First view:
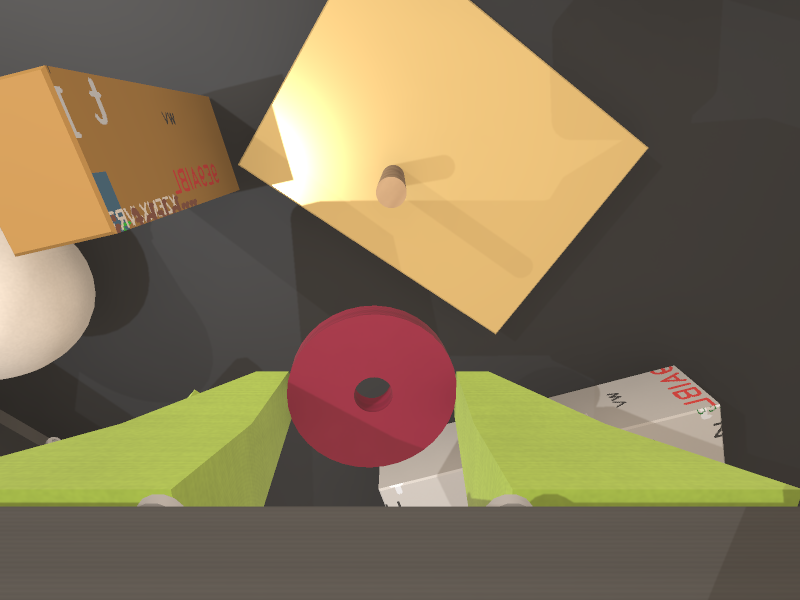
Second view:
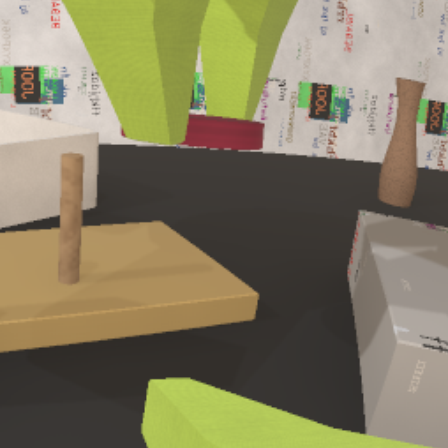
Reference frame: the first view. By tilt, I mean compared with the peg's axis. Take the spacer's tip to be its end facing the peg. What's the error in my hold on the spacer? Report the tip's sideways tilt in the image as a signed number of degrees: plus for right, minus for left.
-5.0°
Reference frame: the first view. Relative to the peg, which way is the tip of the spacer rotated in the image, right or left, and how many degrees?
Left, 5.0 degrees
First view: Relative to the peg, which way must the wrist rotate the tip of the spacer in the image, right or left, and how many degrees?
Right, 5.0 degrees
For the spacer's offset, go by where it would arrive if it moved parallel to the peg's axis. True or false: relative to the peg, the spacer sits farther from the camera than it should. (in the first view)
True
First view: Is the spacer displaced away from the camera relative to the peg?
Yes
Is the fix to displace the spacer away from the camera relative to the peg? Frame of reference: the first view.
No
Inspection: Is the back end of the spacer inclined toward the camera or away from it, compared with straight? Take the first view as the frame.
The back end is inclined 3.5° toward the camera.
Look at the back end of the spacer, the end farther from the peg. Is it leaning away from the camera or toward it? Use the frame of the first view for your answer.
Toward it
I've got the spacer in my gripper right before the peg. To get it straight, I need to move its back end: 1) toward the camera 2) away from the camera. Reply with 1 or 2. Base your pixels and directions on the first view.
2
